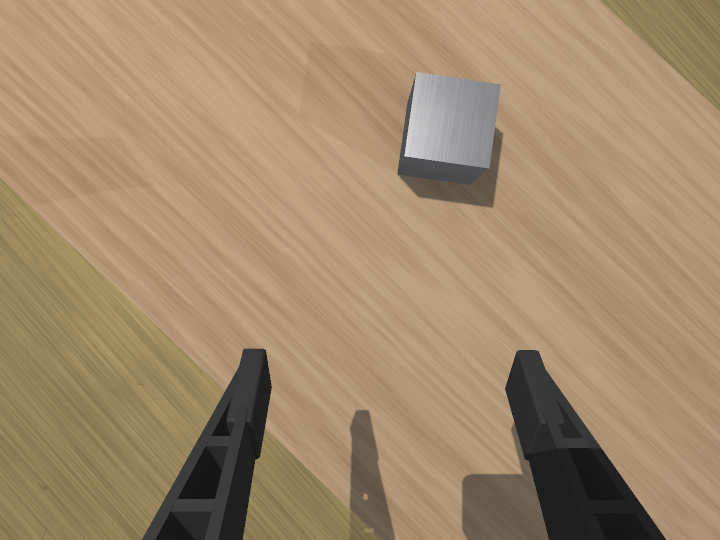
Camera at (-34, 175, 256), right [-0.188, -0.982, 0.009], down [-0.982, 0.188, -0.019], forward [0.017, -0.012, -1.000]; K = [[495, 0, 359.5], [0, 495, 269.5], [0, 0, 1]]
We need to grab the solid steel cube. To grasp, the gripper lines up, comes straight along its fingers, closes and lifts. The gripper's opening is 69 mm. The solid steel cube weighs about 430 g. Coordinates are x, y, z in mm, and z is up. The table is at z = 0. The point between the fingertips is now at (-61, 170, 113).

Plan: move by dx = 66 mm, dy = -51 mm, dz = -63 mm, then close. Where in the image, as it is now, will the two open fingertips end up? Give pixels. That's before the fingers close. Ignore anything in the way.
(386, 161) and (551, 162)

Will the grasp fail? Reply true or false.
true

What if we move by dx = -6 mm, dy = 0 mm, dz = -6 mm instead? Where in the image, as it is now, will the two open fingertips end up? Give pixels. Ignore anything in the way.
(276, 385) and (508, 387)

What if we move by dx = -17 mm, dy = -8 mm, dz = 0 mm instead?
(307, 423) and (548, 424)

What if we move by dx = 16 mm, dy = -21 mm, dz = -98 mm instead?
(341, 292) and (483, 293)

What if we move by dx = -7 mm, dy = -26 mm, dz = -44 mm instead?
(362, 352) and (545, 354)
